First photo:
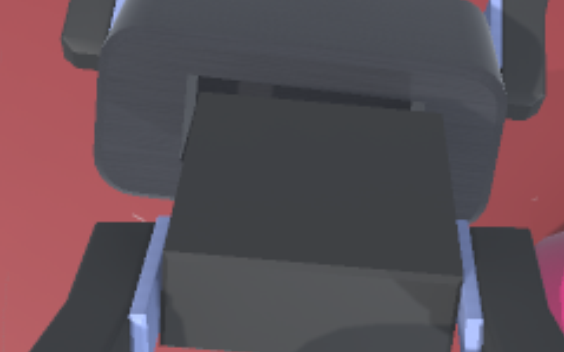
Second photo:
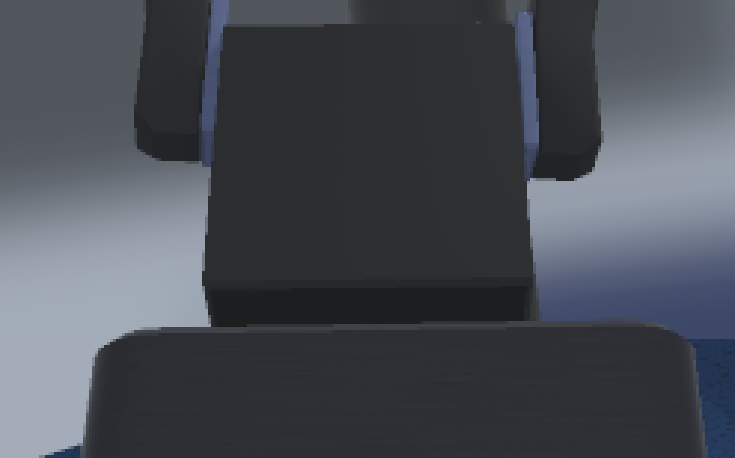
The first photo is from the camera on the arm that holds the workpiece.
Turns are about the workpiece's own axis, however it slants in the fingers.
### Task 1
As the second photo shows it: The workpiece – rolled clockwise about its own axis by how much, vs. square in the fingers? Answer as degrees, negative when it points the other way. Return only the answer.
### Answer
-5
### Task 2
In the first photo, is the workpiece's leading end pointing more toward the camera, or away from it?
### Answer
away
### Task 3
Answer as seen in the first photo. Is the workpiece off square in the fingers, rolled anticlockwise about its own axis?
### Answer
no
